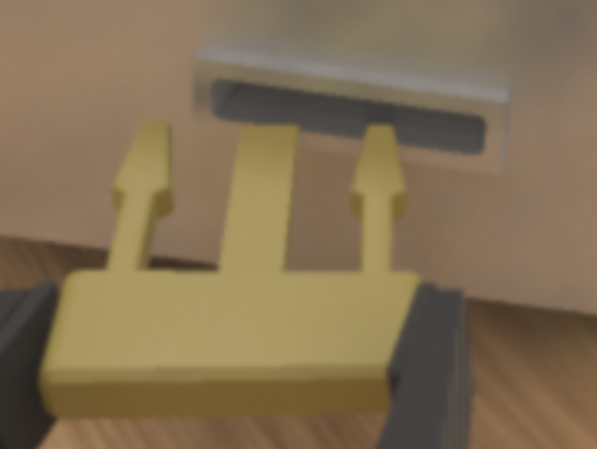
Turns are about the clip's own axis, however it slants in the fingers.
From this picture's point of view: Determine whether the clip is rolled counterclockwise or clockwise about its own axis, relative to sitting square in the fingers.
clockwise
